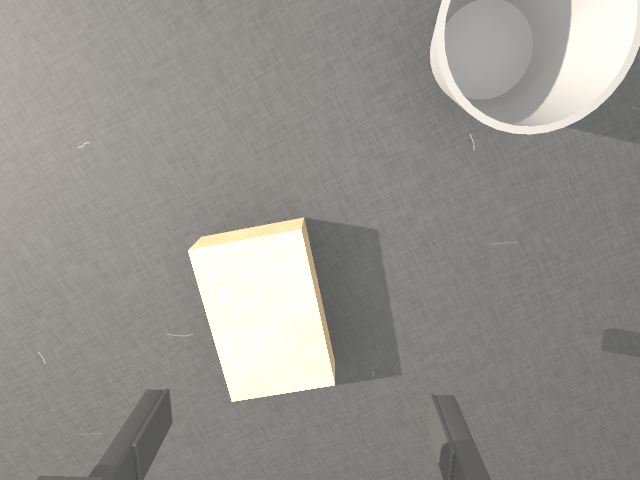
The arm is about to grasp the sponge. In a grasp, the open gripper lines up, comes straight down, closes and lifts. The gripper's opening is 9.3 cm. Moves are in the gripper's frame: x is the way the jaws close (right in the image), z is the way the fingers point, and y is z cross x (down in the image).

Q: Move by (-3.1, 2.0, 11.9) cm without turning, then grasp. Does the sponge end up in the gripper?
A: Yes.

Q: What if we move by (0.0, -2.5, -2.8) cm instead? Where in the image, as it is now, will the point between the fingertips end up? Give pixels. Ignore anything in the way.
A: (292, 394)

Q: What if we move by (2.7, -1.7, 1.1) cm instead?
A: (371, 352)

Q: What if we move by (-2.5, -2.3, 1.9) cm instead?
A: (238, 325)

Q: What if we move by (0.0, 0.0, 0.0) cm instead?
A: (299, 409)

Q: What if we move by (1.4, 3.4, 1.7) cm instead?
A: (336, 451)

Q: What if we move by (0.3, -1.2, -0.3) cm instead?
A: (305, 384)

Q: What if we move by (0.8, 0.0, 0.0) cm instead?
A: (322, 408)

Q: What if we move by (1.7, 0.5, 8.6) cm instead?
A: (340, 315)
